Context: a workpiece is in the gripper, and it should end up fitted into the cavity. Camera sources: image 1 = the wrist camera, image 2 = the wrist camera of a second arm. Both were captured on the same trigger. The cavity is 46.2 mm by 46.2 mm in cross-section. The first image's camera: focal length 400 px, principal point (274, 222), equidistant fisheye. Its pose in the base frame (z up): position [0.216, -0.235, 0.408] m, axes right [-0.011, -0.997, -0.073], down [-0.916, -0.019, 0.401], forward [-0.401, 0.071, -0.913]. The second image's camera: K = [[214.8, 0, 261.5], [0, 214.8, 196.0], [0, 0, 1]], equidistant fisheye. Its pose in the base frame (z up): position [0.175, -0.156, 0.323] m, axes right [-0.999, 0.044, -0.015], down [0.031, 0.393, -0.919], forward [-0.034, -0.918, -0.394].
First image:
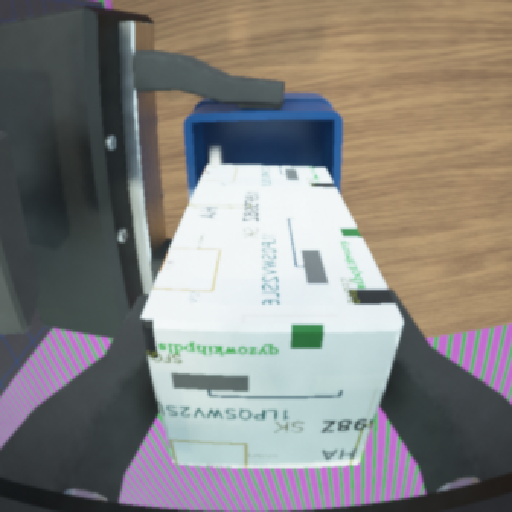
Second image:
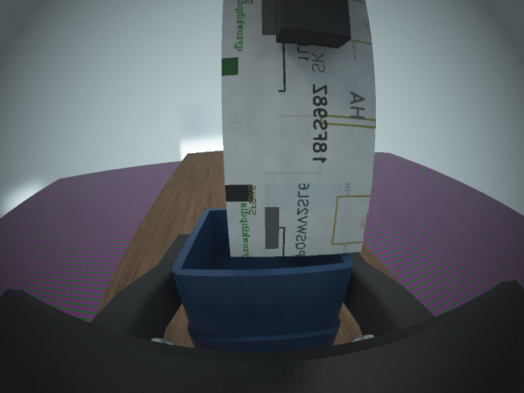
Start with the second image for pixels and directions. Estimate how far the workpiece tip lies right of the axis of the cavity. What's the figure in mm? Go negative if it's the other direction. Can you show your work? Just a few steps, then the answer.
Tip at (290, 229), cavity at (260, 231)
Gap along the axis ≈ 0.5 mm
Pushed straight in, it lands at (290, 230)
Its miss has a component of 30.2 px right
Scale that way ≈ 2.74 px/mm
Offset = 30.2 / 2.74 = 11.0 mm
Answer: 11.0

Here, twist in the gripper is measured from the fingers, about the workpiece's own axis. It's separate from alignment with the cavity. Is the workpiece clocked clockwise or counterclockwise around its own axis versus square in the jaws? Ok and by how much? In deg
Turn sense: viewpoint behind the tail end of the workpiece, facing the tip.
clockwise, 3°

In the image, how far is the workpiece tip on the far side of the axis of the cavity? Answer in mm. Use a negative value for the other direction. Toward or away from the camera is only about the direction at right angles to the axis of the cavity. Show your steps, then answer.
The second image: tip at (290, 229), cavity at (260, 231)
The first image: tip at (264, 218), cavity at (264, 188)
Let g be the gap along the axis, d the offset away from the second image's camera, and s the offset to the right in the second image
s ≈ 11.0 mm
In the second image it looks 0.5 mm out along the axis: 0.89 g + 0.45 d - 0.04 s = 0.5
In the first image it looks -0.3 mm across the axis (right is positive): 0.99 d - 0.11 s = -0.3
Solving: g = 0.6 mm, d = 0.9 mm
Answer: 0.9

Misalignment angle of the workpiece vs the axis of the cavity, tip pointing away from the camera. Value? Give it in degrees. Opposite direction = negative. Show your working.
If it were straight, the workpiece would be seen about 64° from end-on
It's seen about 64° from end-on
Its tail end leans 64 - 64 = 0°
Answer: 0

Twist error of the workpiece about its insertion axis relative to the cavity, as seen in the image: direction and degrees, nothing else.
clockwise 3°
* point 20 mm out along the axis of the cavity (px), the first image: (265, 210)
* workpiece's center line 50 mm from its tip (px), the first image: (266, 303)
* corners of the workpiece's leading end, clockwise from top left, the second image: (244, 211), (326, 210), (356, 252), (234, 257)
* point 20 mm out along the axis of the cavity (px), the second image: (259, 177)
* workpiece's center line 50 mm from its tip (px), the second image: (292, 85)
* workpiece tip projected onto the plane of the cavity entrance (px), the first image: (264, 218)
